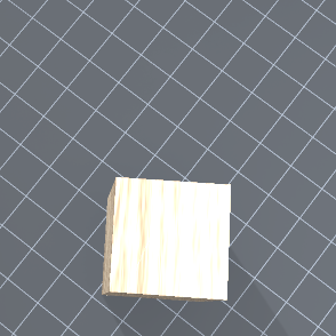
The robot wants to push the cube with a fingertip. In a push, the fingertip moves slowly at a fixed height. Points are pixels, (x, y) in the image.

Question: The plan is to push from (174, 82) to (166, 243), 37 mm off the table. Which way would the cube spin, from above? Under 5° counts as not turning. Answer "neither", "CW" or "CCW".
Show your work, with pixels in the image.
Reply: In the image, it goes mostly down.
The center of mass is at (161, 244). Projected to the push's height, it's at (166, 240).
The push's line passes through the center of mass.
Pushing down, through the center of mass, slides it with almost no turn.
Answer: neither
